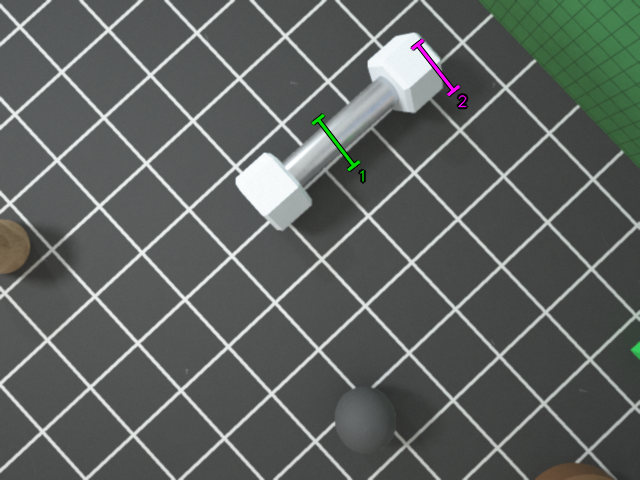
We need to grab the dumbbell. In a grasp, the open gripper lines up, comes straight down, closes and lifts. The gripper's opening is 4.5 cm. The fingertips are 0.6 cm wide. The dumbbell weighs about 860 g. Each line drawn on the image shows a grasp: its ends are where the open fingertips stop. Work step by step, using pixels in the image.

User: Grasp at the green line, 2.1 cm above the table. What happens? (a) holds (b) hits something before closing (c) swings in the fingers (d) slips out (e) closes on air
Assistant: Open fingertips: (318, 119) and (353, 165)
Way in: clear.
The fingers overlap it by 1.4 cm from their tips.
Width at the pads: 2.3 cm
Once gripped, the pads press on it about 5° from head-on.
Weight: about 860 g
Center of mass: (339, 132), 0.6 cm horizontally from the middle of where it's gripped
The pads can hold that.
Answer: a
